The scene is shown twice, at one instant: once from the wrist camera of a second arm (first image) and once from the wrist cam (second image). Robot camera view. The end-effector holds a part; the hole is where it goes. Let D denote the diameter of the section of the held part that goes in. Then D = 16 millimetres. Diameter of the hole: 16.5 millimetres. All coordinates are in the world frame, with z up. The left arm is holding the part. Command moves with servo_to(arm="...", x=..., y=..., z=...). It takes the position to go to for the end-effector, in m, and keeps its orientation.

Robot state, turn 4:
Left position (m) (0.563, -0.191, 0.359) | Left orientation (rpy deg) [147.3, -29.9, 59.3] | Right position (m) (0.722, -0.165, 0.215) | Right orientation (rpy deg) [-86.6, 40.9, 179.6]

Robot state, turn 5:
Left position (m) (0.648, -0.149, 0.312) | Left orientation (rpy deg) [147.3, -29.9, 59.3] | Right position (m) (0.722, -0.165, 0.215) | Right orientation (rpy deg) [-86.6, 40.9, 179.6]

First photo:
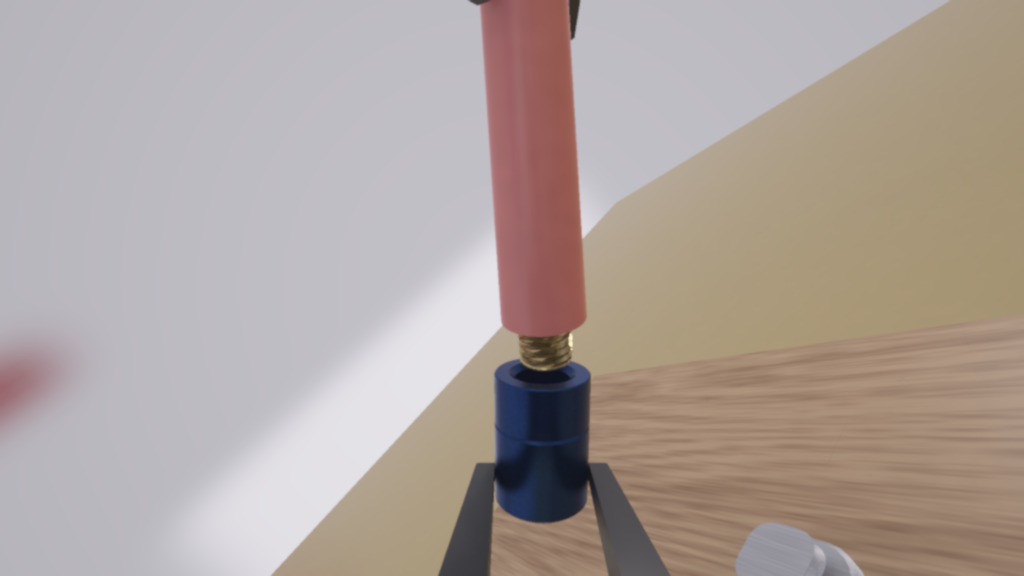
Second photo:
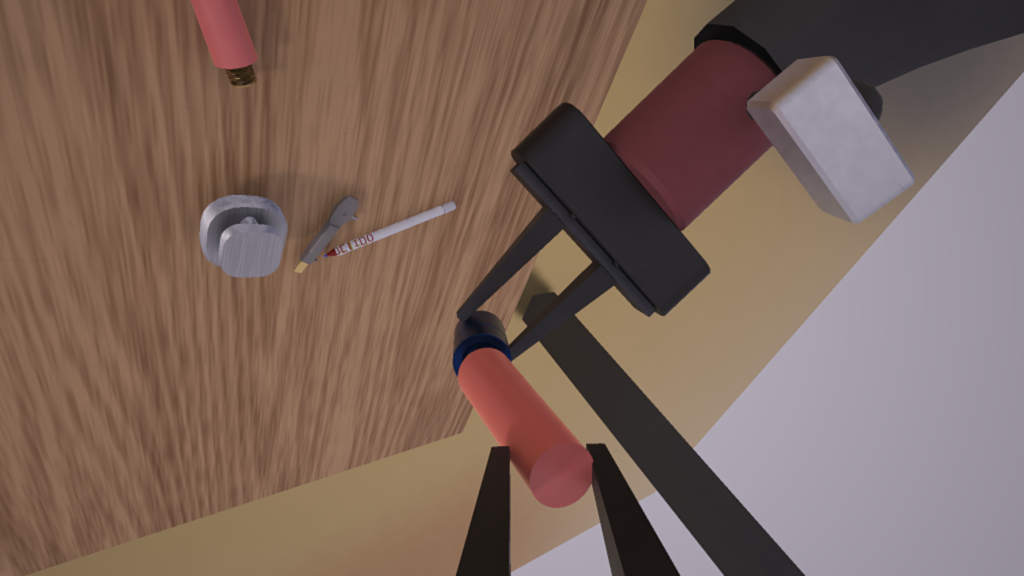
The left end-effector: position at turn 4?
(0.563, -0.191, 0.359)

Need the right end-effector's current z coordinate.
0.215 m

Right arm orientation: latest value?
[-86.6, 40.9, 179.6]
